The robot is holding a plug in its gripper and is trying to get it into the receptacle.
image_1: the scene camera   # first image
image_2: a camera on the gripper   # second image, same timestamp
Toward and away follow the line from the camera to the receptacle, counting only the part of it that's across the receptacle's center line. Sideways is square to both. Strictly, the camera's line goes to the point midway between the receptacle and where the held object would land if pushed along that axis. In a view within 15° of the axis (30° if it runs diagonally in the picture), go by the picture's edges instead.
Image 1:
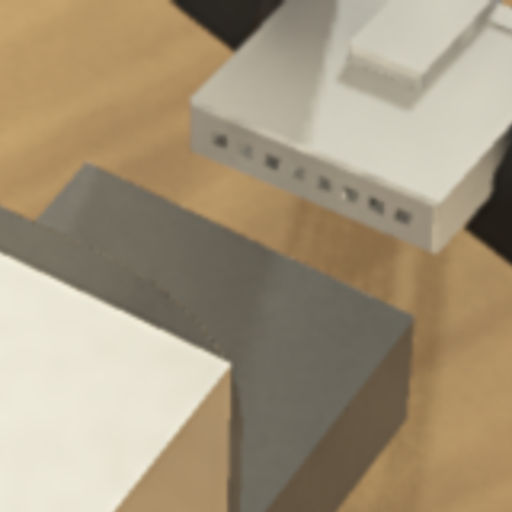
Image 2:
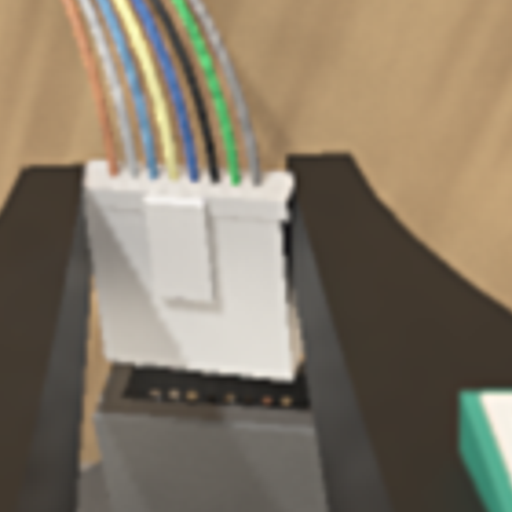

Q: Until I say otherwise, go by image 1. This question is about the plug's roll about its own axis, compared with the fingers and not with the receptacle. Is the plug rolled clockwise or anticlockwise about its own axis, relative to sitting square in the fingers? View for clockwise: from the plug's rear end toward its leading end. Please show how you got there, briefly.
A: Across its leading end, its midline runs from (187, 126) to (436, 231)
Square in the fingers, that would run from (194, 95) to (428, 261)
So it's rolled about 18° clockwise
Final answer: Clockwise
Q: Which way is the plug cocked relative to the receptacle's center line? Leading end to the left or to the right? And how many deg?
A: 3 deg left
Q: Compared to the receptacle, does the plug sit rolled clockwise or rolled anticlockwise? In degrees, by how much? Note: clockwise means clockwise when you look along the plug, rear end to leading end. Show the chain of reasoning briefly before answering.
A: Across its leading end, its midline runs from (187, 126) to (436, 231)
Matched to the receptacle, that would run from (188, 120) to (435, 237)
So it's rolled about 4° clockwise
Final answer: 4 deg clockwise
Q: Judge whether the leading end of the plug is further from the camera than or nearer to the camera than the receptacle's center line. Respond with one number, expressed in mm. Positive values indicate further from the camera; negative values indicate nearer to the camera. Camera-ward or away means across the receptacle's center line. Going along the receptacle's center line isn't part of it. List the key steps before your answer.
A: Image 1: leading end at (311, 178), receptacle at (250, 287)
Image 2: leading end at (203, 357), receptacle at (218, 386)
Let g be the gap along the axis, d the offset away from image 1's camera, and s the offset to the right in image 1
s ≈ -1.4 mm
In image 1 it looks 8.1 mm out along the axis: 0.82 g - 0.57 d = 8.1
In image 2 it looks 3.0 mm out along the axis: 0.73 g + 0.68 d + 0.08 s = 3.0
Solving: g = 7.5 mm, d = -3.5 mm
Final answer: -3.5
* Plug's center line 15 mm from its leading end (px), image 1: (423, 58)
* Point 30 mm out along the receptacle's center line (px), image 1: (473, 11)
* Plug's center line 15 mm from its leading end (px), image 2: (189, 228)
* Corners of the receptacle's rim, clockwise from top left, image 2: (133, 363), (316, 374), (309, 411), (121, 398)
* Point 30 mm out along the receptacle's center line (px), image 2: (182, 150)
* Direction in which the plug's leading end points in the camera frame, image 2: [0.10, 0.91, 0.41]
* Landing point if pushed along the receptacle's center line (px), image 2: (212, 412)
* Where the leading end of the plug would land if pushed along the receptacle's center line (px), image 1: (252, 250)
